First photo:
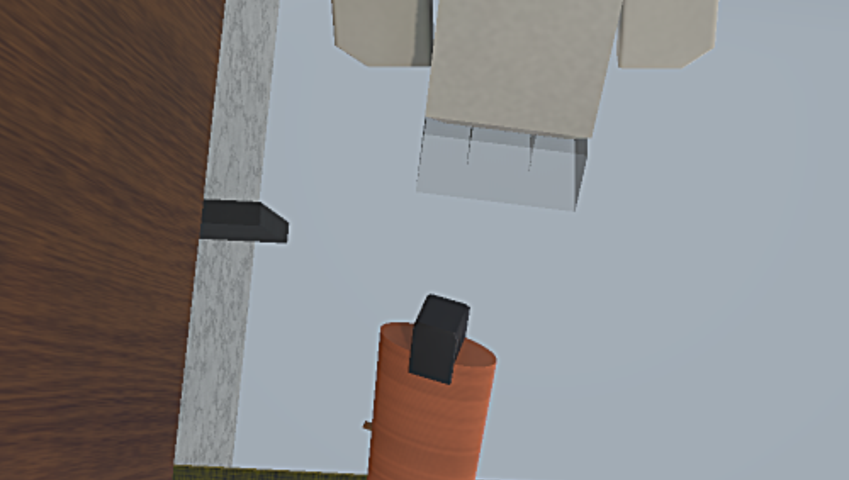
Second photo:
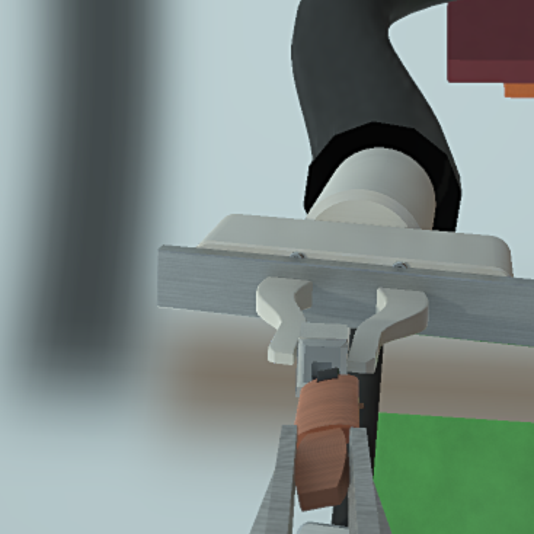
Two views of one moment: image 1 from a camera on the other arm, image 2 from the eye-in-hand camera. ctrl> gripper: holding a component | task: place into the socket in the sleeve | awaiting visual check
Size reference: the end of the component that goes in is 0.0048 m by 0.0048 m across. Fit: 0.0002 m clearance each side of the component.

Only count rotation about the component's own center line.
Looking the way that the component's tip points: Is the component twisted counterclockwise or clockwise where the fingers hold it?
counterclockwise

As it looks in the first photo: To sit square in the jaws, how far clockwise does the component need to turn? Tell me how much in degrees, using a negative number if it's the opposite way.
-13

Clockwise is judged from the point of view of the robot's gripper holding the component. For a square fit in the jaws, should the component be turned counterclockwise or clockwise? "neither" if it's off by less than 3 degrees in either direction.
clockwise

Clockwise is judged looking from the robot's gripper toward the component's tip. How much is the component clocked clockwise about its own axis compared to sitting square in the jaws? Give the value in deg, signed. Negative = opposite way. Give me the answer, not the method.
-13

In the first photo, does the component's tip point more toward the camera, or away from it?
toward
